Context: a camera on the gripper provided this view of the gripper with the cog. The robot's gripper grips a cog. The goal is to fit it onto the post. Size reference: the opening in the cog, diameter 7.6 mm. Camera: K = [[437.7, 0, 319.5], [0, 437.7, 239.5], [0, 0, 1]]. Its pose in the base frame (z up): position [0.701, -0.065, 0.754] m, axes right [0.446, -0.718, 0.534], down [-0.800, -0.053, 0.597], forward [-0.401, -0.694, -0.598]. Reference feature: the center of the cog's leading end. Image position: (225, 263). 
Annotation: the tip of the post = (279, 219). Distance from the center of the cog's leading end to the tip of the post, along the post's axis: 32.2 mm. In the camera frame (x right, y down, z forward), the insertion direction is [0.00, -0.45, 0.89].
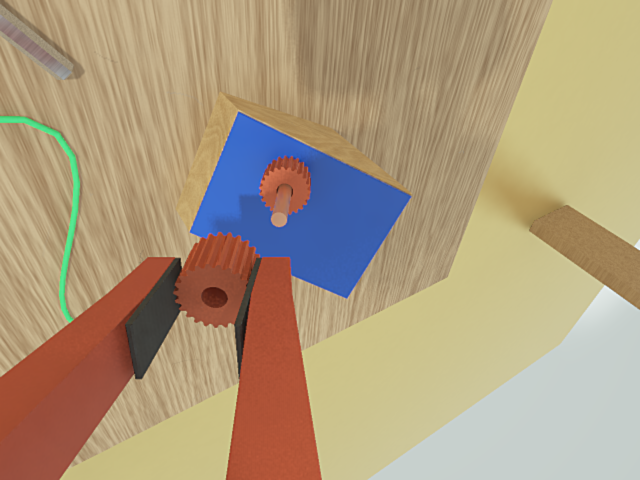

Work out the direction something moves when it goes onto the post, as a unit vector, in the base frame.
[0.00, -0.60, -0.80]

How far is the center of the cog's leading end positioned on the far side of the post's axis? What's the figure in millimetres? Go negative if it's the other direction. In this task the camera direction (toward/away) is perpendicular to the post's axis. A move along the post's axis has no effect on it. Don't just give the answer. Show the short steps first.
Leading end at (225, 263), post at (279, 219)
Gap along the axis ≈ 32.2 mm
Pushed straight on, it lands at (241, 221)
Its miss has a component of 12.6 px to the far side
Scale that way ≈ 2.35 px/mm
Offset = 12.6 / 2.35 = 5.4 mm
Answer: 5.4

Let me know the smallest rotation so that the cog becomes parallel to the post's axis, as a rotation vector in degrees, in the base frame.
[-2, 3, -2]

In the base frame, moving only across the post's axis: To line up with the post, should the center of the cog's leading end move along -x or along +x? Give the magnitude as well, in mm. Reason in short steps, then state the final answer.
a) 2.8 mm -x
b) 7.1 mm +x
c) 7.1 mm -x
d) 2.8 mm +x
Move right ≈ 13.4 mm, along [0.14, -0.79, 0.59]
Move to the far side ≈ -5.3 mm, along [-0.99, -0.11, 0.08]
x: 13.4 × 0.14 + -5.3 × -0.99 = 7.1 mm
Answer: b

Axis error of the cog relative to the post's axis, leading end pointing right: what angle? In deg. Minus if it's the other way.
-2
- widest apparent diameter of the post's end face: 16 px
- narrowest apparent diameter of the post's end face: 14 px
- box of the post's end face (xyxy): [271, 212, 286, 226]
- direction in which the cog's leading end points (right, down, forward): [-0.01, -0.51, 0.86]
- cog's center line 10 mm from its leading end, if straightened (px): (219, 279)
